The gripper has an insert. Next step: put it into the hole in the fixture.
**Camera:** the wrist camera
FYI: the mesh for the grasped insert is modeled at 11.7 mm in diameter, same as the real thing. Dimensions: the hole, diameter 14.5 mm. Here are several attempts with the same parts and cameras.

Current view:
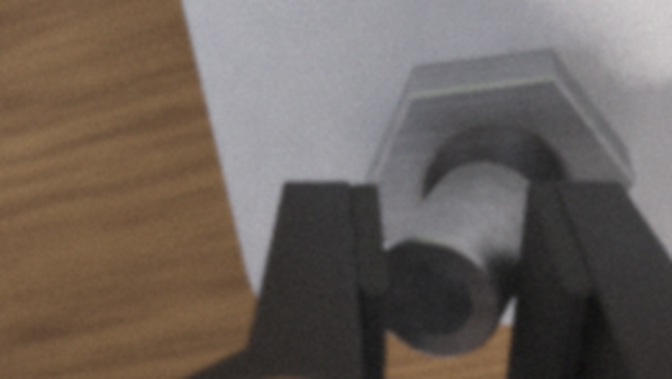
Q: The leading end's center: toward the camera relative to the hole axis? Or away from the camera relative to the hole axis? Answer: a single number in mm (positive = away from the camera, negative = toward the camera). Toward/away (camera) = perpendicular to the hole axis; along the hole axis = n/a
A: 0.0
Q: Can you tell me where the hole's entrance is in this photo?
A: [494, 197]
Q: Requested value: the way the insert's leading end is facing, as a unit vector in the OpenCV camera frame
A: [0.39, -0.46, 0.80]

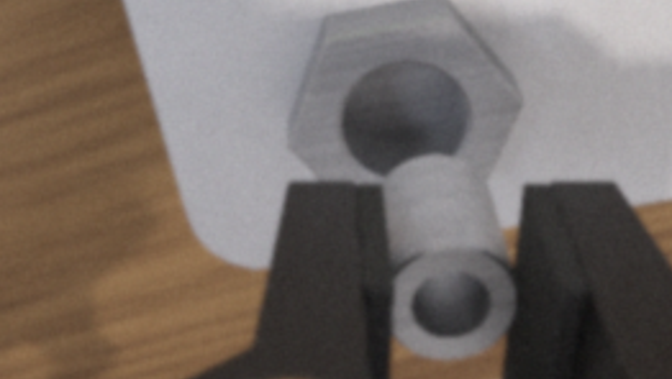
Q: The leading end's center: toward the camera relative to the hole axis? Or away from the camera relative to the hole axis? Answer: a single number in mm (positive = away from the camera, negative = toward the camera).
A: -0.9
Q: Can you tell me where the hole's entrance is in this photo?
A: [404, 125]
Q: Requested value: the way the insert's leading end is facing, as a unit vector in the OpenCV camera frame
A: [0.00, -0.53, 0.85]

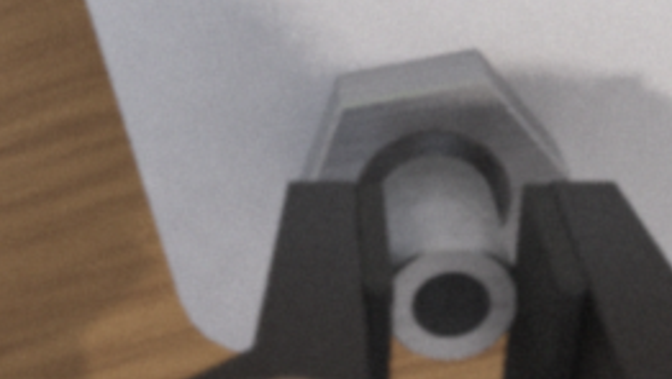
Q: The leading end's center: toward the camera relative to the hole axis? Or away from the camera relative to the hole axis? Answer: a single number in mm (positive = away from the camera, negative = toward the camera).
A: 0.0
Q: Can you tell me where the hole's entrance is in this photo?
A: [431, 203]
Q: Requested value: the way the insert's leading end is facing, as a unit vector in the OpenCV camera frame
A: [0.00, -0.53, 0.85]

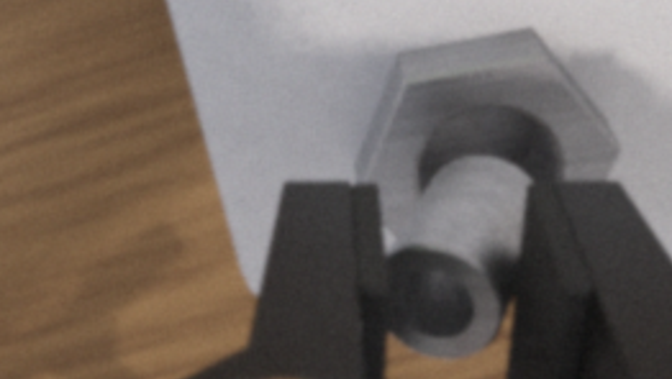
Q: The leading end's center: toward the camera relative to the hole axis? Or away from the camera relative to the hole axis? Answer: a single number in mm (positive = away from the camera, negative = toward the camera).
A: -1.1
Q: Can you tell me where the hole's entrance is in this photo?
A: [488, 175]
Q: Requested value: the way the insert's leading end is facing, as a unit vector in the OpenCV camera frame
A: [0.36, -0.52, 0.77]

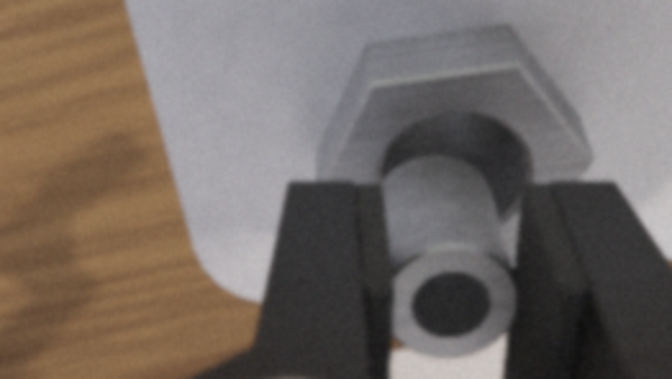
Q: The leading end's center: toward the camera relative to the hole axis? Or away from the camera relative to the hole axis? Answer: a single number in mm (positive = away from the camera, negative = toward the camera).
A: +0.9
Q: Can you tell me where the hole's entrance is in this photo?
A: [453, 179]
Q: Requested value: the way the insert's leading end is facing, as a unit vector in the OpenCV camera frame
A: [0.00, -0.53, 0.85]

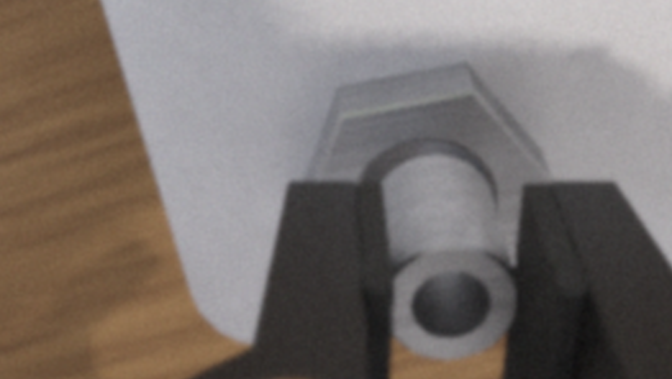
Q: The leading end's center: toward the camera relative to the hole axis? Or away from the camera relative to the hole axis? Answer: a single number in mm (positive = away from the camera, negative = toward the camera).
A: -4.7
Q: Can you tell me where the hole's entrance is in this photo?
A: [424, 205]
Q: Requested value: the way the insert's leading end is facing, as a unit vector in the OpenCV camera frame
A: [0.00, -0.53, 0.85]

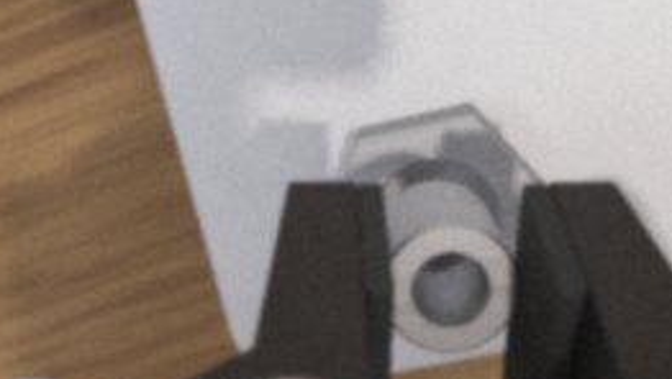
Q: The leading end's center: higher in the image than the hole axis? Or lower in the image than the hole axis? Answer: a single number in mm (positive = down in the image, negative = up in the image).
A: -3.9
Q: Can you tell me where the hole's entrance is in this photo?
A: [435, 224]
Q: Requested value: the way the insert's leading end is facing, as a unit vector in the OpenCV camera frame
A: [0.03, -0.30, 0.95]

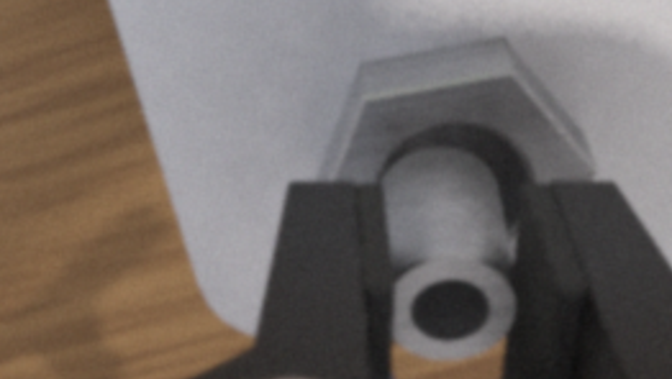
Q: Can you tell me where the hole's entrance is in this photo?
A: [454, 195]
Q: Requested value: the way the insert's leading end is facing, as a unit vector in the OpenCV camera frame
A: [0.03, -0.61, 0.79]
